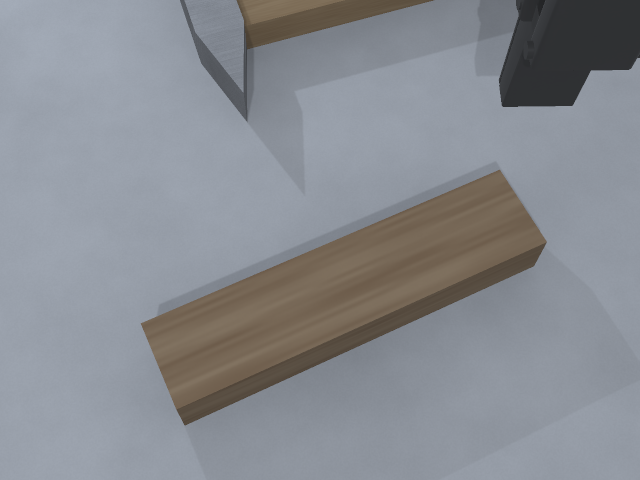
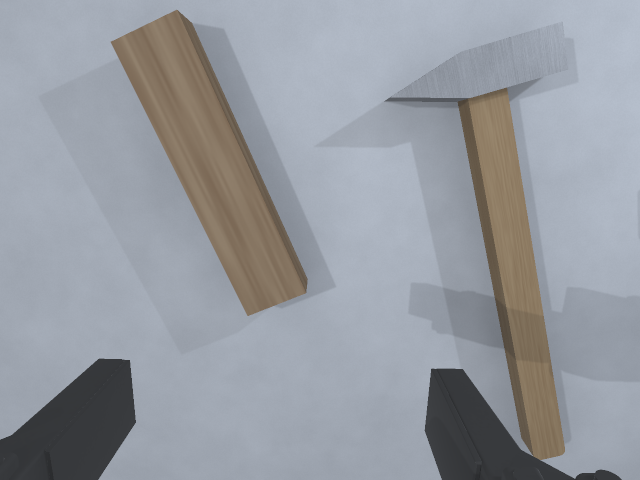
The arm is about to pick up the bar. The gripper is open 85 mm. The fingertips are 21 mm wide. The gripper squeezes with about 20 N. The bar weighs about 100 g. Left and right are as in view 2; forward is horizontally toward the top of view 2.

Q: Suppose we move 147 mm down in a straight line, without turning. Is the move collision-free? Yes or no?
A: No
